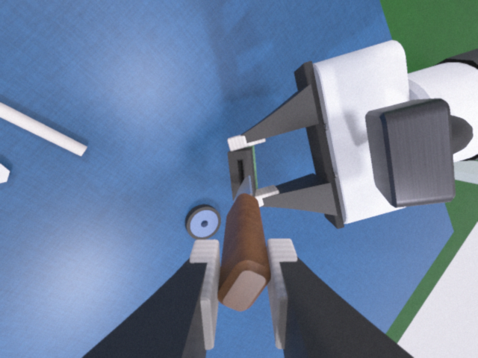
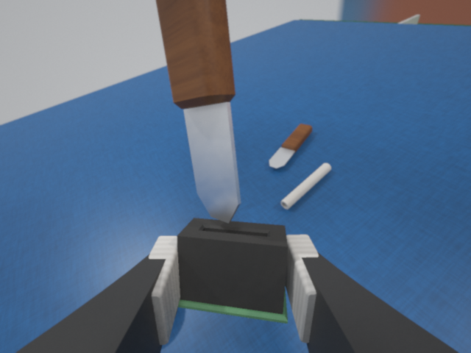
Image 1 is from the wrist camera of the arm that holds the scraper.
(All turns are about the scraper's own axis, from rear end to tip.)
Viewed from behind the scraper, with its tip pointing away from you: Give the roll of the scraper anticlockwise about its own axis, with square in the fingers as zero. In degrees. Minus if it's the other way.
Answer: -29
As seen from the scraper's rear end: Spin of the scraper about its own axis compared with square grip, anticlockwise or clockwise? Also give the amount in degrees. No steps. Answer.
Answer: 29° clockwise
